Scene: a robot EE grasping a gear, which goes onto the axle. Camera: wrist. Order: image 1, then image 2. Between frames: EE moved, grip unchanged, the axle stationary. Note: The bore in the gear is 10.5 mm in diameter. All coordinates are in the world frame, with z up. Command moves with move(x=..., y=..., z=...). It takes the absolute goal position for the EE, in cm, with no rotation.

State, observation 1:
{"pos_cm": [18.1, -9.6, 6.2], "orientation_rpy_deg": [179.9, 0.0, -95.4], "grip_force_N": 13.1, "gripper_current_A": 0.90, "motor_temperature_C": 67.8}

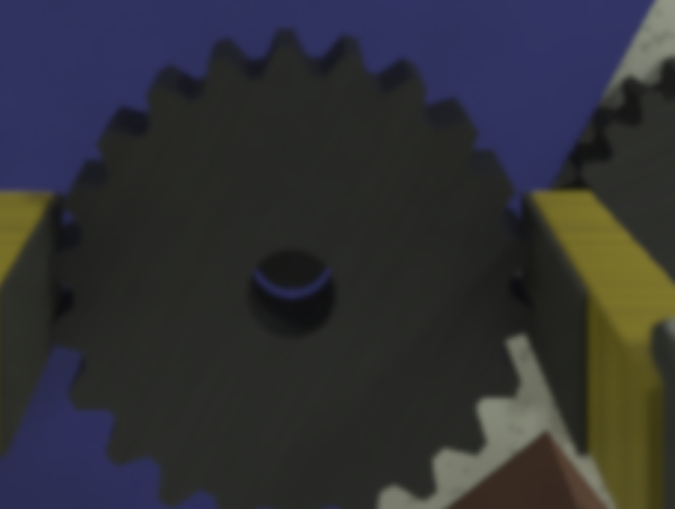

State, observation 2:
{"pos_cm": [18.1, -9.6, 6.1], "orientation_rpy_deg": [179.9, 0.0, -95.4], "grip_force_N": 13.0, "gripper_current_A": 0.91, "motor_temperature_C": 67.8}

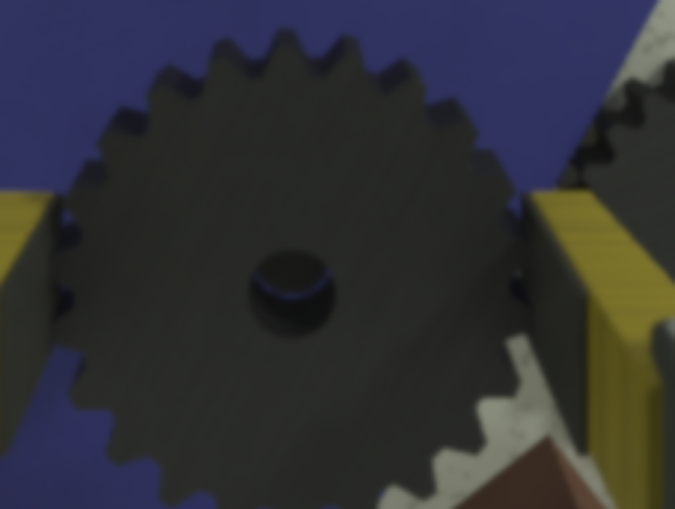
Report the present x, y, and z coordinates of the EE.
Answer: [18.1, -9.6, 6.1]
